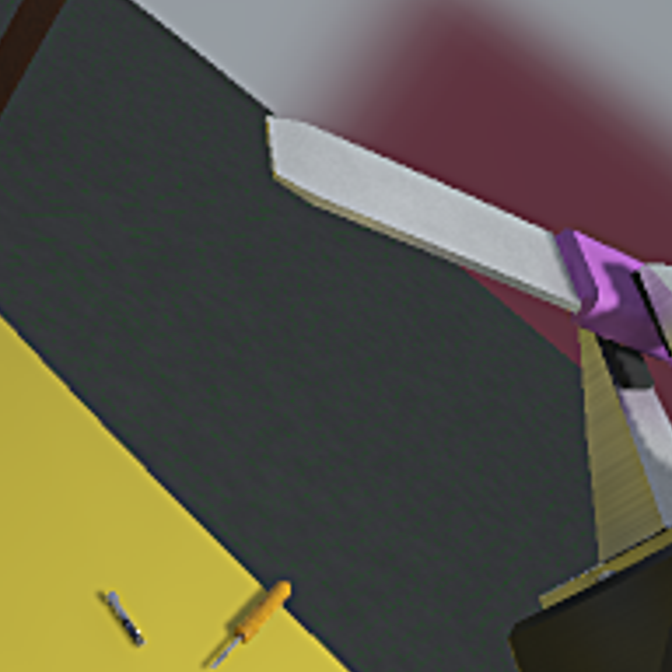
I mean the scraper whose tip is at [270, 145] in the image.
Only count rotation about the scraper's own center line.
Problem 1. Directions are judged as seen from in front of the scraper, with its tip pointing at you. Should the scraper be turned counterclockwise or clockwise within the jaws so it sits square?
clockwise

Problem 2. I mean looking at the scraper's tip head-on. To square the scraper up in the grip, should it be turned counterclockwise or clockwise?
clockwise

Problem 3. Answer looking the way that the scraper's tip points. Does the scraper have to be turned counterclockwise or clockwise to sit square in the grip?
counterclockwise

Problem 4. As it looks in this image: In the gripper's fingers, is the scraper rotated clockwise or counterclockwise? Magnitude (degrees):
10.3 degrees counterclockwise
